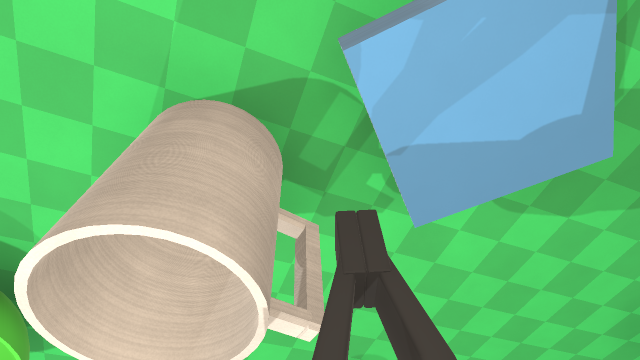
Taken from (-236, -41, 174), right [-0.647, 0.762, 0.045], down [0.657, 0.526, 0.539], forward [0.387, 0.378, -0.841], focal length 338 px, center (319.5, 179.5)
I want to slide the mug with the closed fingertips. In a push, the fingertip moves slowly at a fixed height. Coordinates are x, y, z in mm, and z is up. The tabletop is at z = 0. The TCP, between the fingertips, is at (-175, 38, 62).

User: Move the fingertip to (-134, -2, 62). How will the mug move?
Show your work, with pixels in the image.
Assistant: The push goes from (354, 229) to (225, 241).
In the image, it goes mostly left.
The center of mass is at (206, 216). Projected to the push's height, it's at (196, 243).
The push's line passes through the center of mass.
Pushing left, through the center of mass, slides it with almost no turn.
Answer: It slides along with almost no turn.

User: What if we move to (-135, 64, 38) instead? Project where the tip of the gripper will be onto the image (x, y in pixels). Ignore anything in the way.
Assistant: (333, 264)

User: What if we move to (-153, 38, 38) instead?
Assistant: (320, 223)
